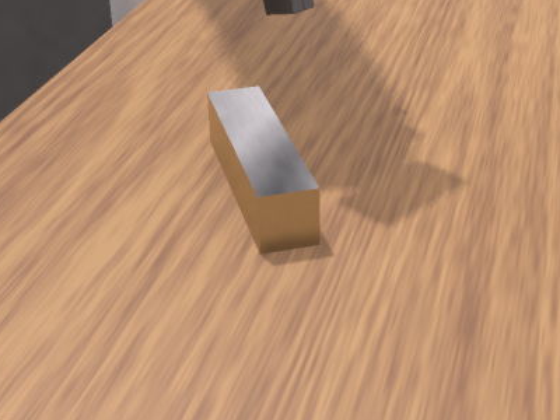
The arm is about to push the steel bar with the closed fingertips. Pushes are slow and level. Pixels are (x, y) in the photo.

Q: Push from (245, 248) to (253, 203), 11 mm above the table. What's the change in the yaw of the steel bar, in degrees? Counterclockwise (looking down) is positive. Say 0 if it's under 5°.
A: 12
